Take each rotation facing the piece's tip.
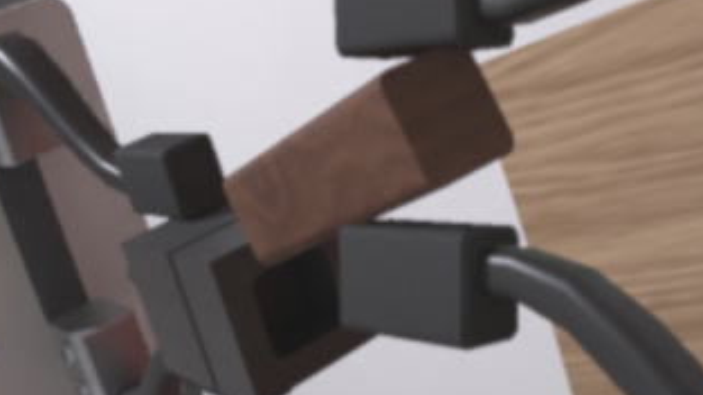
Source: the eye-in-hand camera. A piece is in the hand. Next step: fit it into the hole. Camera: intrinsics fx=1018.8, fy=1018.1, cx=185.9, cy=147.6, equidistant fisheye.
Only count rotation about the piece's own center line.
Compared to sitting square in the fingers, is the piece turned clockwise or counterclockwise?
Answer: clockwise
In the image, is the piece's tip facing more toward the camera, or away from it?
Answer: away
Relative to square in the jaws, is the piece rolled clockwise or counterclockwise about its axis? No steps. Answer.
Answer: clockwise
